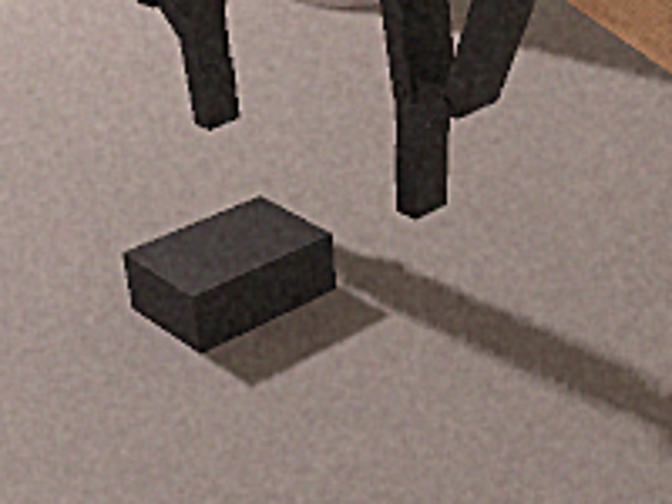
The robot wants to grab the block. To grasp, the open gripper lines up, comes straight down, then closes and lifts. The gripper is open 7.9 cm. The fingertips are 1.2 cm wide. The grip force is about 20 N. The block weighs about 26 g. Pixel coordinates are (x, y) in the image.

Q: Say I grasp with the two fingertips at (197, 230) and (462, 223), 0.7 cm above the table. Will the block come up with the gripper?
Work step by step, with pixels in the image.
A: Way in: clear.
The fingers overlap it by 1.1 cm from their tips.
They only catch its edge, so the first finger pushes it aside.
Answer: No.
